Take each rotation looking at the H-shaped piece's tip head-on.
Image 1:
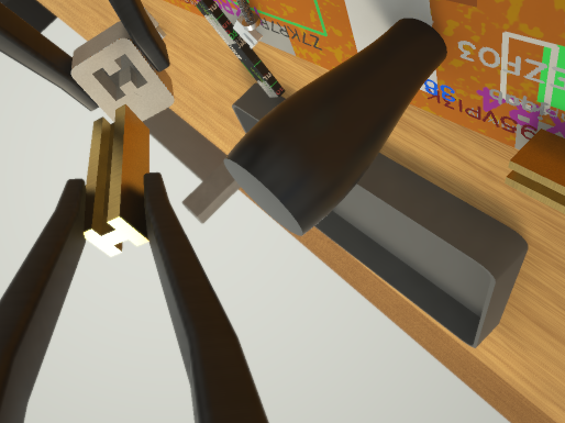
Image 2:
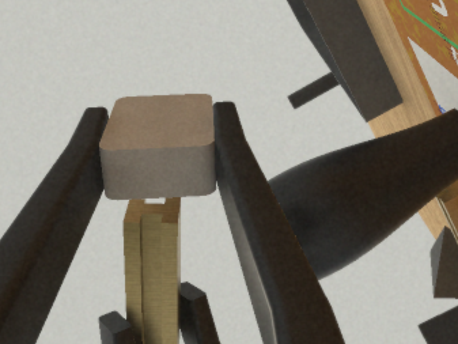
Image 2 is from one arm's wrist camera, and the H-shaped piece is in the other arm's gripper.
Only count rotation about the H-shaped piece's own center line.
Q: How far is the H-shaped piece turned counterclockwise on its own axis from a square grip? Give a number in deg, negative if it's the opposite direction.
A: -31
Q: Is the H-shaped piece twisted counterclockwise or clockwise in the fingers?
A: clockwise
